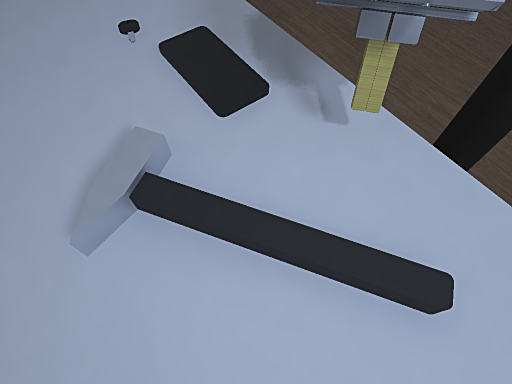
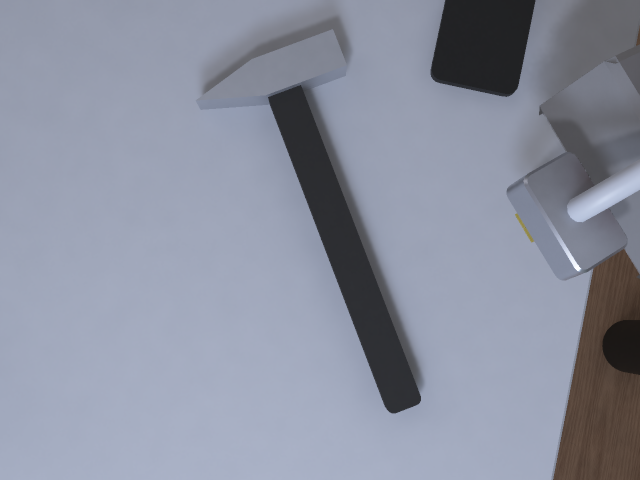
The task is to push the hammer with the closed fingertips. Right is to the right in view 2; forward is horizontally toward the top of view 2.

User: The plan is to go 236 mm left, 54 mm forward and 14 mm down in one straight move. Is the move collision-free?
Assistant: Yes.
